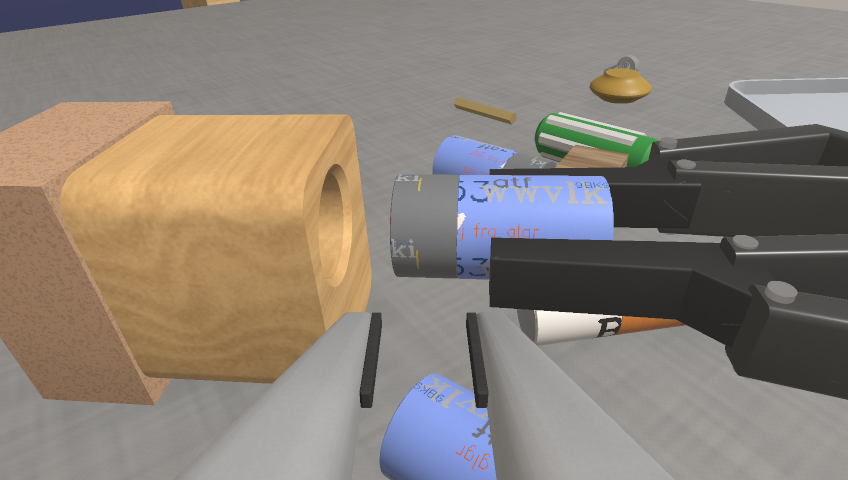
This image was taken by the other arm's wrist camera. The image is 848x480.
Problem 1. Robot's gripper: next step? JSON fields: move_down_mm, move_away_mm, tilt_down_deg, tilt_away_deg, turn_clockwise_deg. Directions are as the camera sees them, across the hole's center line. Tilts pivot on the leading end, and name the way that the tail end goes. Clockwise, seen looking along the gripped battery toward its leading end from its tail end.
{"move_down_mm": 0.3, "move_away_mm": 0.2, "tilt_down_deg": 0, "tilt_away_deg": 0, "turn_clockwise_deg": 0}
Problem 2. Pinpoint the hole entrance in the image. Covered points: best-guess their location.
[337, 225]
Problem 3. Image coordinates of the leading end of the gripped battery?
[397, 225]
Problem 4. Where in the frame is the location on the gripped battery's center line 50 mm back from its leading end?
[600, 229]
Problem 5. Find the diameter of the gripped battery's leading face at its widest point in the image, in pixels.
102 px
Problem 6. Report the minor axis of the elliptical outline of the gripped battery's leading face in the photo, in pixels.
16 px
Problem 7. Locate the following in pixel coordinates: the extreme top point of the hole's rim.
[338, 172]
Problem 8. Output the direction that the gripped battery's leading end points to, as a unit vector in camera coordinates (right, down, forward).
[-0.99, -0.02, 0.10]
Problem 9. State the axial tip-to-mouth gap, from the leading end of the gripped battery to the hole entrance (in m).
0.016 m
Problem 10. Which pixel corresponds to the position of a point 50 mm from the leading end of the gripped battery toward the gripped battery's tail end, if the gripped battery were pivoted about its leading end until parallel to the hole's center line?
[600, 229]
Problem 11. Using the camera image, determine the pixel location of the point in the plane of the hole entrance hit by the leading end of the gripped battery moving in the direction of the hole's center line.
[337, 224]
